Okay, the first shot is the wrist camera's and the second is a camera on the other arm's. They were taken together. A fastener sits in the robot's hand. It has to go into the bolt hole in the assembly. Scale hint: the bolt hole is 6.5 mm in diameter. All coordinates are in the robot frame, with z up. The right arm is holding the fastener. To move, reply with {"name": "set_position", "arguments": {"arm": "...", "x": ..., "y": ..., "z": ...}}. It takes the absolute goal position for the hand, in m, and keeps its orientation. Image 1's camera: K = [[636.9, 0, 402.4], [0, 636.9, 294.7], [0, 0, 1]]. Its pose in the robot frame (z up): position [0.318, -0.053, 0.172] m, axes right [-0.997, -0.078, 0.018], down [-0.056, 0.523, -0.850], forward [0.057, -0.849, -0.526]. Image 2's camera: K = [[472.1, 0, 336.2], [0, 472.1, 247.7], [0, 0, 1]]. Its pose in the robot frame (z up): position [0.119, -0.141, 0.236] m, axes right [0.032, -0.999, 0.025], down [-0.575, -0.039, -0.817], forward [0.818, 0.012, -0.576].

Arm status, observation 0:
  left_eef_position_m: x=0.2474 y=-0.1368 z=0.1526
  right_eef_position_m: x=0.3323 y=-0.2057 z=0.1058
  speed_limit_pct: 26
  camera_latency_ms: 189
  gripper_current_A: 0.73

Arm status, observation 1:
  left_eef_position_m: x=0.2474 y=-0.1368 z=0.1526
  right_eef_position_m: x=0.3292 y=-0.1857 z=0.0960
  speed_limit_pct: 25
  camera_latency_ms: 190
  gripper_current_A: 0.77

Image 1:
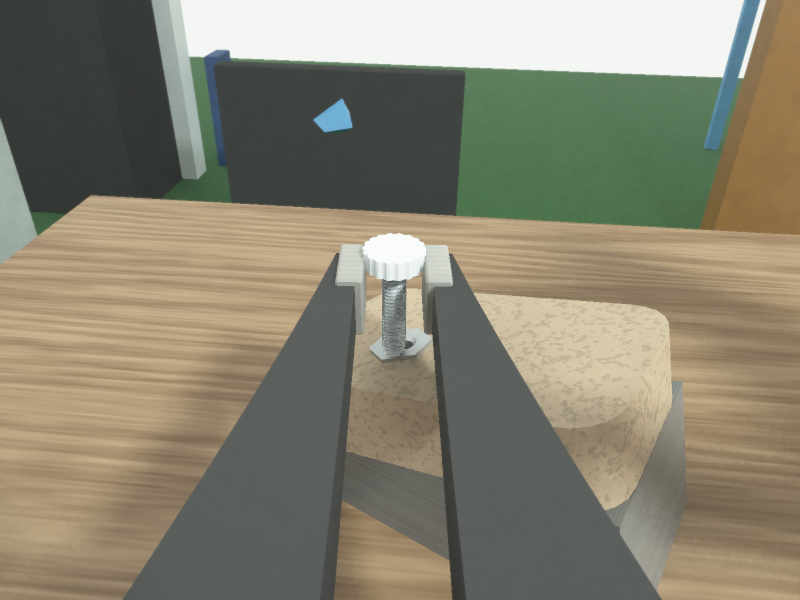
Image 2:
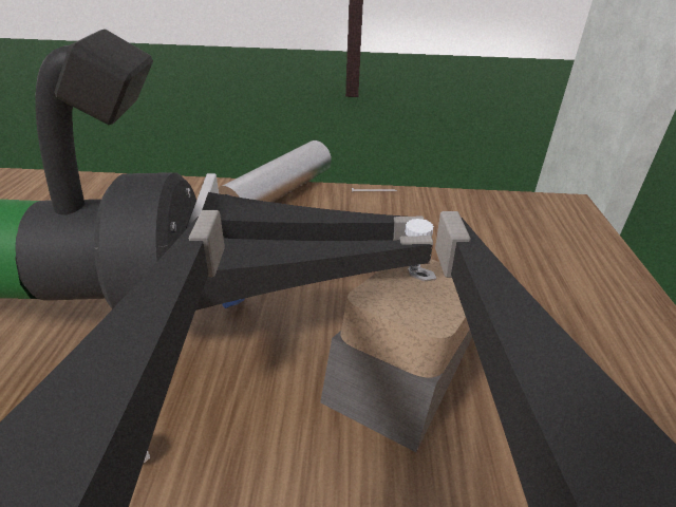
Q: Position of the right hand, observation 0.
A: x=0.3323 y=-0.2057 z=0.1058
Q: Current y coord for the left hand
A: -0.1368
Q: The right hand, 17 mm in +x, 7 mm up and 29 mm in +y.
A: {"name": "set_position", "arguments": {"arm": "right", "x": 0.3462, "y": -0.1567, "z": 0.1030}}
